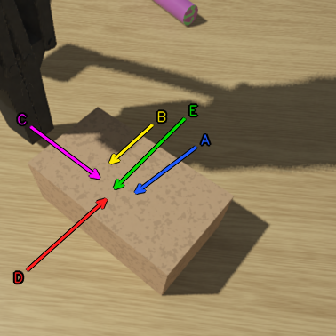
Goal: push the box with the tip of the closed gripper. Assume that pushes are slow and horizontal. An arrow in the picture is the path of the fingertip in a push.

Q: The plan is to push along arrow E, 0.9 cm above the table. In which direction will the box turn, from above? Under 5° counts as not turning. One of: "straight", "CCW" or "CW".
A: CCW
